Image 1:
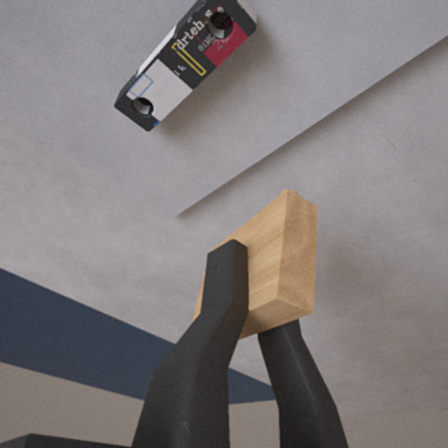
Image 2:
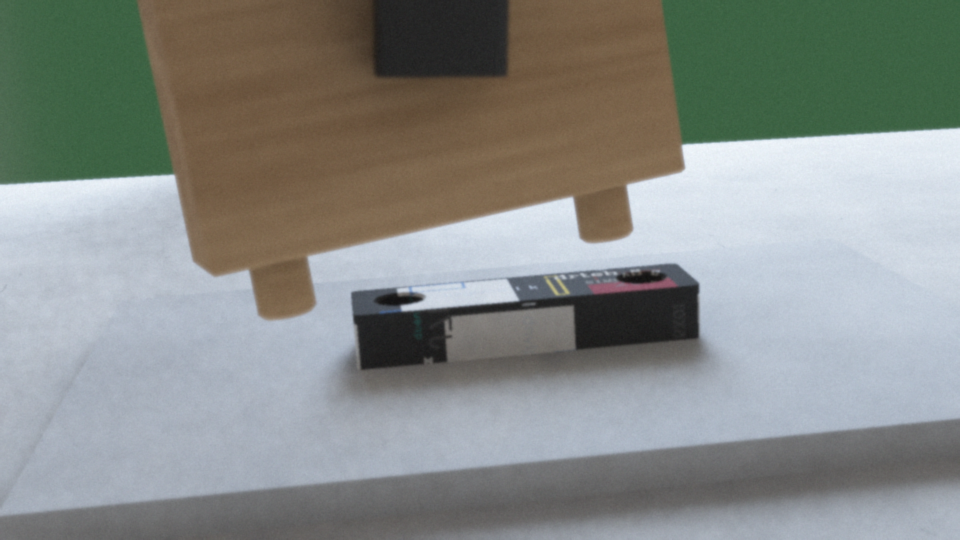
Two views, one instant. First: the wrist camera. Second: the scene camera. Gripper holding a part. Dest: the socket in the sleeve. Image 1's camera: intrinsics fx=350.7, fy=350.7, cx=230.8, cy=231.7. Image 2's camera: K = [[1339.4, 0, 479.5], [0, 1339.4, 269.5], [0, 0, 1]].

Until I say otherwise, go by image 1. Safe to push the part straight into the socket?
No. Swing the part's tail end 7 degrees right, pivoting on its leading end. Turn it 14 degrees clockwise, as seen from its tail end. Shift the part 35.7 mm left and 51.9 mm toward the camera. Then guide it straight in.
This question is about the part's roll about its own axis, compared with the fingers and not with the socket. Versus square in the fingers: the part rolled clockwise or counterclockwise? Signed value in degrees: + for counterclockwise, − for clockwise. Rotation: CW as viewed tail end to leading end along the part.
14
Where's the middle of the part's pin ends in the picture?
(258, 218)
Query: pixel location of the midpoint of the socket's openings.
(177, 71)
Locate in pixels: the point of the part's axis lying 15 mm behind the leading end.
(253, 247)
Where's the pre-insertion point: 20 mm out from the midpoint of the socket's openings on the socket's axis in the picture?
(168, 105)
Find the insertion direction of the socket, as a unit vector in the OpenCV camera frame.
[0.05, -0.80, 0.60]
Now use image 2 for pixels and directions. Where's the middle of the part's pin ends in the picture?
(454, 274)
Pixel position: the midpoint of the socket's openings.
(521, 288)
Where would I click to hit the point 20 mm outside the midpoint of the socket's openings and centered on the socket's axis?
(515, 171)
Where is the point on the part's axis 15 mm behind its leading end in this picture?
(432, 152)
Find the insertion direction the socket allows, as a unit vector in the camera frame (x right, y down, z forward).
[0.06, 0.97, 0.23]
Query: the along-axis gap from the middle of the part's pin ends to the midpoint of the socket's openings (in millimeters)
18.2
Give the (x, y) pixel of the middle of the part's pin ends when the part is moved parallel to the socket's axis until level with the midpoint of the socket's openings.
(463, 416)
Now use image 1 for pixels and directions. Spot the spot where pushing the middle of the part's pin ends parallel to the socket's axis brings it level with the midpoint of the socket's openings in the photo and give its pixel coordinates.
(258, 187)
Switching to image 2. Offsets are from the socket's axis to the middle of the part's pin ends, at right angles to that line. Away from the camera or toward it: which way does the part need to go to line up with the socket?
away
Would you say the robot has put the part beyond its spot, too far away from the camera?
No
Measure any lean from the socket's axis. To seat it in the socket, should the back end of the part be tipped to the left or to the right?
right
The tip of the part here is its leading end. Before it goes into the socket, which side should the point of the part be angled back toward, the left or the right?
It should be angled back toward the left.
